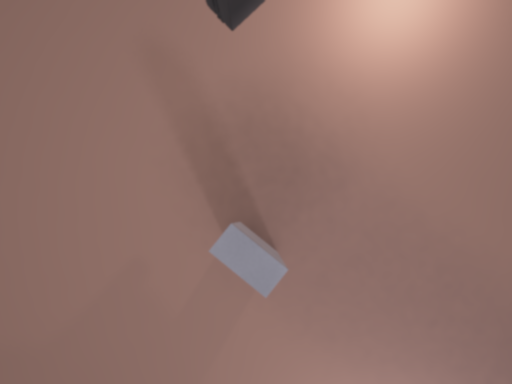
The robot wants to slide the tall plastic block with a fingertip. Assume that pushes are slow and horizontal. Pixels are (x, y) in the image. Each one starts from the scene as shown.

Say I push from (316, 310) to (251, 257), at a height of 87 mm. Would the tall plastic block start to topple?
Yes.

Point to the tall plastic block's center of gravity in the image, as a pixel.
(250, 251)

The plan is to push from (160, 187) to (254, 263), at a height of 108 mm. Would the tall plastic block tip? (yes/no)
yes
